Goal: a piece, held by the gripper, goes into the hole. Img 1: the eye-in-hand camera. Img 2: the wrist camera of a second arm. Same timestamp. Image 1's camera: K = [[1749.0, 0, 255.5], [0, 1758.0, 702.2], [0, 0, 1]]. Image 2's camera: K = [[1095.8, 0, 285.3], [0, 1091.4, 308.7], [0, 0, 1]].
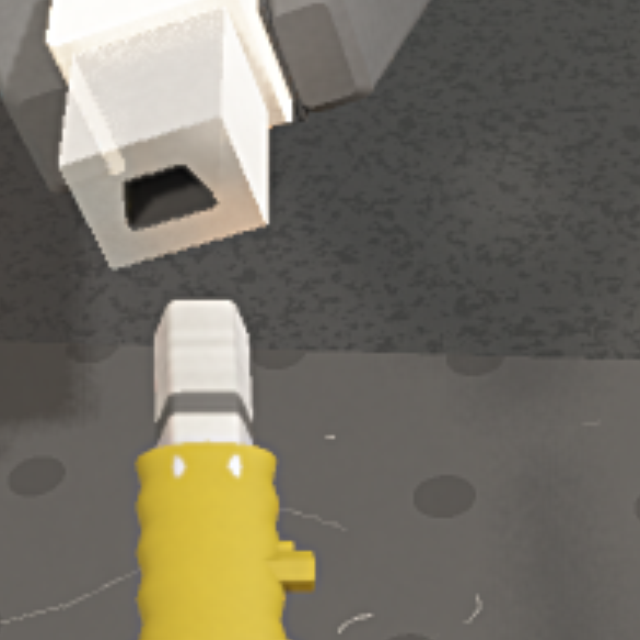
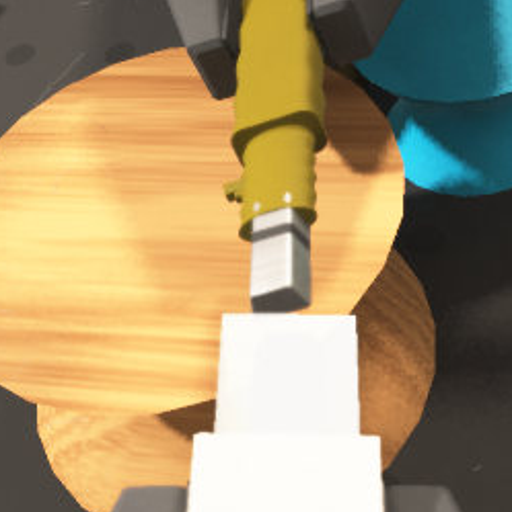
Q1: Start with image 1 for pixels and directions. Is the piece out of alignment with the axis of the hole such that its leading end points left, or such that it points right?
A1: left

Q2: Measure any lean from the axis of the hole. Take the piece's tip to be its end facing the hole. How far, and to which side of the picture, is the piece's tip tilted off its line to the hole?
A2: 4° to the left

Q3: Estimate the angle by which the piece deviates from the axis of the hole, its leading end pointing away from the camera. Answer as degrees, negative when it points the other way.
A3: -6

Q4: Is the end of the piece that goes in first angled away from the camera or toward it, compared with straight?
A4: toward

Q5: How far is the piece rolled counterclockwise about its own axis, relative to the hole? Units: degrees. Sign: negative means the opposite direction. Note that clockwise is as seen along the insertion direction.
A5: -21

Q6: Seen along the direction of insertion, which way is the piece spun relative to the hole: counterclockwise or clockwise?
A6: It's spun clockwise.

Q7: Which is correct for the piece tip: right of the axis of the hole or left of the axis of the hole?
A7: right

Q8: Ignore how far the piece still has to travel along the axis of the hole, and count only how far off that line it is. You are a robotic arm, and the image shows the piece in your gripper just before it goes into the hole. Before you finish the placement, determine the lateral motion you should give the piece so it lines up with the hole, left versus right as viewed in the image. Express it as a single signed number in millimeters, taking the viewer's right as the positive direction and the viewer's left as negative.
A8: -3 mm

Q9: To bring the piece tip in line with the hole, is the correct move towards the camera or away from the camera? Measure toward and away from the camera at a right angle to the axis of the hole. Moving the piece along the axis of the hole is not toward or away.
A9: towards

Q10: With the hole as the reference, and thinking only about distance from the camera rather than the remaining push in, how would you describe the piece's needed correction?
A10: Closer to the camera
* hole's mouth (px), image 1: [164, 196]
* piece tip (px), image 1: [201, 319]
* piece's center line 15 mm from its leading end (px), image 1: [207, 490]
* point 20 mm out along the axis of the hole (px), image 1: [150, 388]
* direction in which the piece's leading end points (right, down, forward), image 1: [-0.04, -0.85, 0.52]
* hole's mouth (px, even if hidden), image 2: [289, 345]
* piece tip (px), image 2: [276, 302]
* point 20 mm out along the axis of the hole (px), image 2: [291, 196]
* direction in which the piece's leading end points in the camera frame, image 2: [-0.01, 0.69, -0.72]
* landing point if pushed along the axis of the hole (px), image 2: [274, 372]
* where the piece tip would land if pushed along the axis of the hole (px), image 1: [204, 238]
